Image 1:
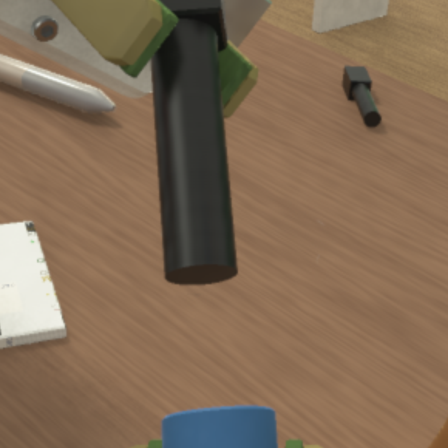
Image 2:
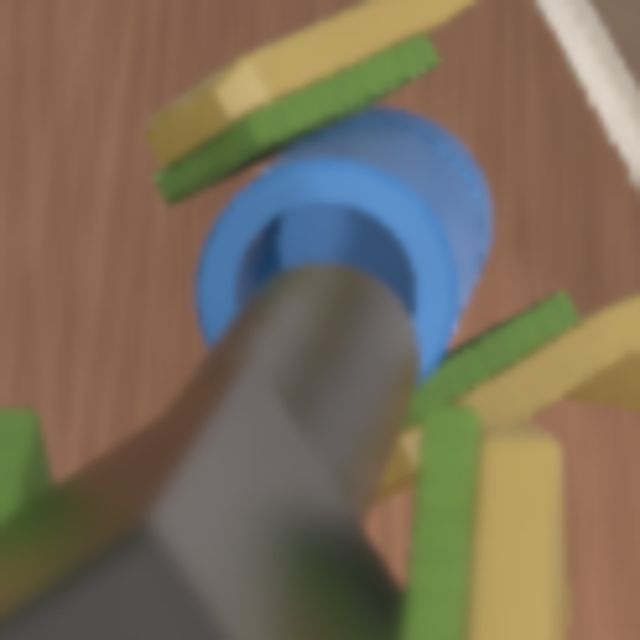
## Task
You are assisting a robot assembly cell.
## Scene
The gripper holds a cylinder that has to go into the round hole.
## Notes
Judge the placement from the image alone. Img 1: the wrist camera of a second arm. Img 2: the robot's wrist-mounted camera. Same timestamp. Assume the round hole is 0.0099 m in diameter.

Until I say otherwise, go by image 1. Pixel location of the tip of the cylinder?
(201, 275)
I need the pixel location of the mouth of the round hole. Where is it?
(218, 413)
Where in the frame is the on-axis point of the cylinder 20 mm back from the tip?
(190, 135)
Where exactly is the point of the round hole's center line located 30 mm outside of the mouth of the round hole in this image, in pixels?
(208, 192)
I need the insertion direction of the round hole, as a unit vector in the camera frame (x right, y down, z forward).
[0.10, 0.95, -0.28]
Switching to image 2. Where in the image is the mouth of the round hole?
(325, 293)
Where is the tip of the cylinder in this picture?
(321, 360)
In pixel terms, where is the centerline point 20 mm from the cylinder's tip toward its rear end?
(264, 471)
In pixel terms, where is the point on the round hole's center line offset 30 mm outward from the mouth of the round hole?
(238, 411)
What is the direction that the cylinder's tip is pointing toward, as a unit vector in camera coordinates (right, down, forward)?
[0.01, -0.01, 1.00]
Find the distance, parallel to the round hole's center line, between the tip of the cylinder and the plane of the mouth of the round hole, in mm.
17.9 mm
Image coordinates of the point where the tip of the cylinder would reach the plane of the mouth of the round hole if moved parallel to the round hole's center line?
(364, 295)
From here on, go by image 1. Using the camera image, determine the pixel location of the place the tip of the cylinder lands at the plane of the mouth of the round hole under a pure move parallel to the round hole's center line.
(207, 412)
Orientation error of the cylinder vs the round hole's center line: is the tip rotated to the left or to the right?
Right
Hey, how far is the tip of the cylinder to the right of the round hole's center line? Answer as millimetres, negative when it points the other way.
-1.4
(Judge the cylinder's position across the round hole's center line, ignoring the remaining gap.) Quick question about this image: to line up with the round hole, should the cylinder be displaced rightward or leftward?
It should be displaced rightward.
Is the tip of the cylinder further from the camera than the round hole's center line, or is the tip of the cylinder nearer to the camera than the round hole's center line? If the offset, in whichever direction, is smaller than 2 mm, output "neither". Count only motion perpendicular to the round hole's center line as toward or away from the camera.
neither
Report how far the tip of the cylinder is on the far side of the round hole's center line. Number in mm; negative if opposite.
-1.6
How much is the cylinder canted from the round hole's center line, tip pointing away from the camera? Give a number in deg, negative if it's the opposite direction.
-1
